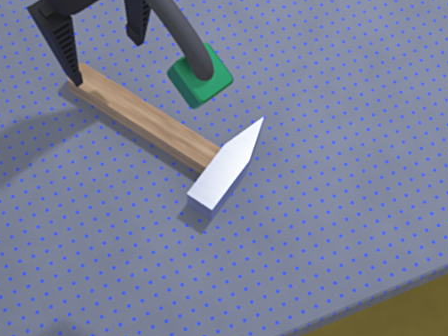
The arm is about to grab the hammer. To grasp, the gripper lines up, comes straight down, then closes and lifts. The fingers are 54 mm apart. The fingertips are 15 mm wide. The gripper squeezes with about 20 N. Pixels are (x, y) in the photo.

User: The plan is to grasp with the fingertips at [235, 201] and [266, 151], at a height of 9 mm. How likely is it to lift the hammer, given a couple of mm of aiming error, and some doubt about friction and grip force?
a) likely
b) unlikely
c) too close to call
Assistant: b
